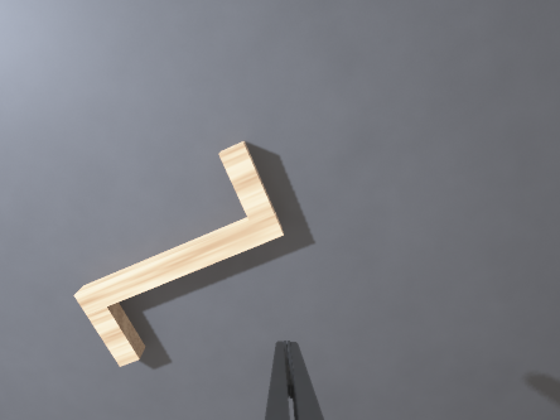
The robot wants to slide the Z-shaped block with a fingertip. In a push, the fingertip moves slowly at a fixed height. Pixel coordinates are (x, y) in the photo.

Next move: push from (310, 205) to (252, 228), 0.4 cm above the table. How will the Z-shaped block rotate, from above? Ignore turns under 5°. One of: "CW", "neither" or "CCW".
neither
